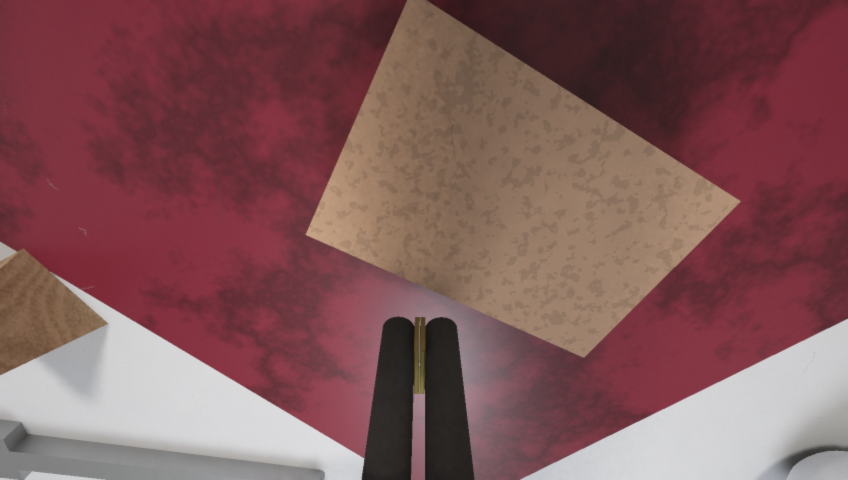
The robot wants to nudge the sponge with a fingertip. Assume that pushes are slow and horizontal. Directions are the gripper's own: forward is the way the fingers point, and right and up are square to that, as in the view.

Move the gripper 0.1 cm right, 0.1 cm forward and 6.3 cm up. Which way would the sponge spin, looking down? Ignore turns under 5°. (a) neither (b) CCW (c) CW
c
